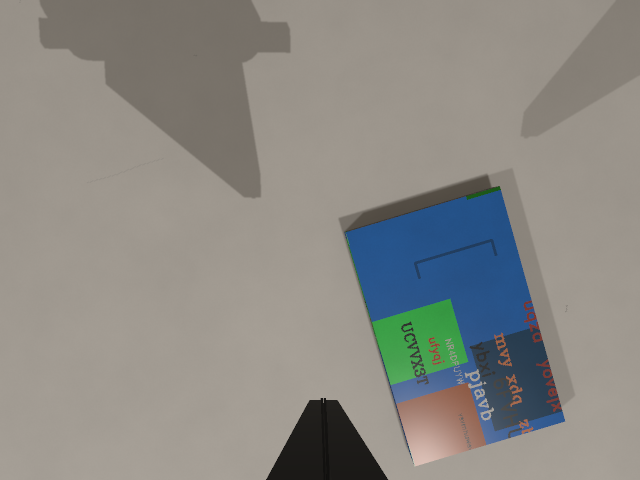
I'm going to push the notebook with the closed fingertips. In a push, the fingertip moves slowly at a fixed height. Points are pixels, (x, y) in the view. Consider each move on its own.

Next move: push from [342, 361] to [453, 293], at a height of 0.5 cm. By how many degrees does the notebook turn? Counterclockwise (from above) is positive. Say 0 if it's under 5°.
-25

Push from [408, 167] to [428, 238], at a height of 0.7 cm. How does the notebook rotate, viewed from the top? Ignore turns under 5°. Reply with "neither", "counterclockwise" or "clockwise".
neither

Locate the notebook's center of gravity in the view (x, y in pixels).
[453, 325]
